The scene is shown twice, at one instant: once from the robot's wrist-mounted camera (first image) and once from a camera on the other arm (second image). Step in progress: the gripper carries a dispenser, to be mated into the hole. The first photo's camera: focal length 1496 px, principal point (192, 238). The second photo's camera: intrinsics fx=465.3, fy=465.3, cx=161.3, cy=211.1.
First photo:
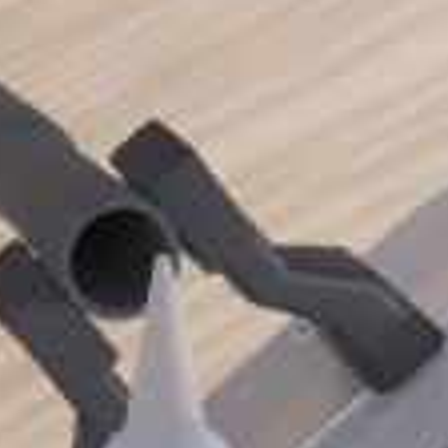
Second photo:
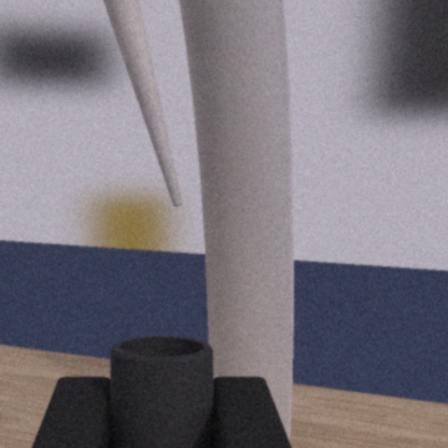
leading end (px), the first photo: (162, 260)
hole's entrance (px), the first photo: (121, 260)
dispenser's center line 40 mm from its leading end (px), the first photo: (165, 419)
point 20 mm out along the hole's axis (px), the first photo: (162, 299)
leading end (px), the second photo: (178, 205)
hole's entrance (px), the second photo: (161, 346)
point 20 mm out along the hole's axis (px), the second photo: (161, 214)
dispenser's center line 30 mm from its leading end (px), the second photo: (131, 38)
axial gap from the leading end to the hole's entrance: 21.8 mm
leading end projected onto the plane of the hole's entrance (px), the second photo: (178, 340)
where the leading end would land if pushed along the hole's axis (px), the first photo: (117, 222)
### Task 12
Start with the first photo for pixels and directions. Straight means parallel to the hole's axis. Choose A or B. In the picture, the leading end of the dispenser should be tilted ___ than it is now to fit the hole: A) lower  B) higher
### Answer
A
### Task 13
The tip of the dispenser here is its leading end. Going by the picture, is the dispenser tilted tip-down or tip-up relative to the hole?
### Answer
tip-up
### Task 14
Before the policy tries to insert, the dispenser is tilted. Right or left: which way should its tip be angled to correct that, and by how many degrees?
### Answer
Left, 14.2 degrees
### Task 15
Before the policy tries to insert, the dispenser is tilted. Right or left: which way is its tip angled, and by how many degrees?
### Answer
Right, 14.2 degrees
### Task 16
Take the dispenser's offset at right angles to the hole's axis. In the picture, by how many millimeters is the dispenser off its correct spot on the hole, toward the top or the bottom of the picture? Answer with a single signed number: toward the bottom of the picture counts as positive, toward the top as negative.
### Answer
-4.7 mm
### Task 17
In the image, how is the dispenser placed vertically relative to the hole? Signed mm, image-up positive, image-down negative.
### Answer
+4.7 mm
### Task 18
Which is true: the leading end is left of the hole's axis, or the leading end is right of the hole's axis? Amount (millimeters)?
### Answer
left, 0.4 mm
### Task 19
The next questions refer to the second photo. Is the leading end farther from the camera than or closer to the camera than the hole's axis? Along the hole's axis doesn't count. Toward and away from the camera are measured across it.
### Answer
farther
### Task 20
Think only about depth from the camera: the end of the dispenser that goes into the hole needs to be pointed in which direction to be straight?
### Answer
Away from the camera
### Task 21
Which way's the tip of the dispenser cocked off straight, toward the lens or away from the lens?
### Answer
Toward
